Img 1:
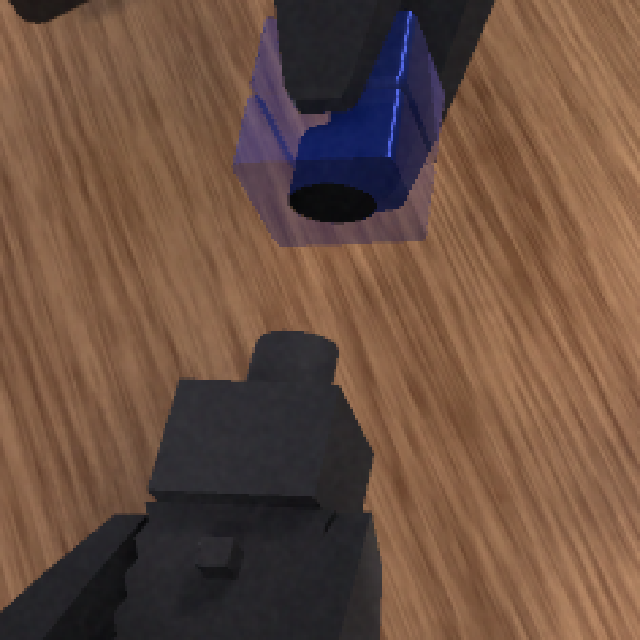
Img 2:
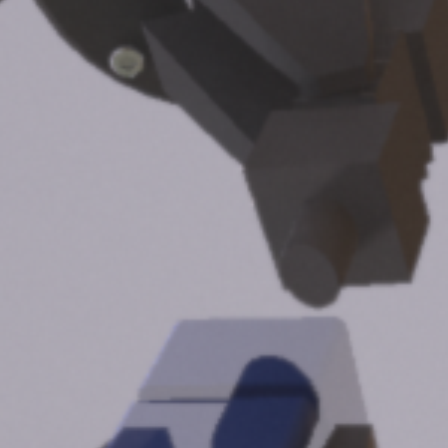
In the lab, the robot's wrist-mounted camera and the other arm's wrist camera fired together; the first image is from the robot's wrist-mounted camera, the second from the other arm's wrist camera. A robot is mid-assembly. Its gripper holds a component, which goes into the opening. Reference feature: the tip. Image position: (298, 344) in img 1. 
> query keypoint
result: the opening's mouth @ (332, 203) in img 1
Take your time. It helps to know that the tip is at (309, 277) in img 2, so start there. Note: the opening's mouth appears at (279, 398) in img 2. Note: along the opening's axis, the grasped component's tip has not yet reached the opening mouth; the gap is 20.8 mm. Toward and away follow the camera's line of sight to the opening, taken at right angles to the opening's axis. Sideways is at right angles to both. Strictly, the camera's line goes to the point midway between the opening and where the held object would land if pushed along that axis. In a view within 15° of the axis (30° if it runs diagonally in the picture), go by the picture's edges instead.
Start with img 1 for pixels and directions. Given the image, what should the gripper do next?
Tilt the component's tail end 3° to the right, pivoting on its tip. Twist it 3° anticlockwise, as seen from its tail end. Shift the component 1.0 mm to the right and 2.3 mm away from the viewer. Then guide it straight in.
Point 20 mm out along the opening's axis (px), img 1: (306, 351)
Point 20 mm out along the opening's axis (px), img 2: (331, 280)
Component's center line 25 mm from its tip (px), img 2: (360, 149)
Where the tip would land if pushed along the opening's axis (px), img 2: (253, 399)
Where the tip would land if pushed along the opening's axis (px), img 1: (326, 190)
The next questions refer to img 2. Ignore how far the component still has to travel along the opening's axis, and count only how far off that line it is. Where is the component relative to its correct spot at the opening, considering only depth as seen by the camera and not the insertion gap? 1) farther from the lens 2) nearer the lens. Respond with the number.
1
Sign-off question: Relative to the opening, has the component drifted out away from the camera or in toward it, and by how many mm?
Out away from the camera, 1.2 mm
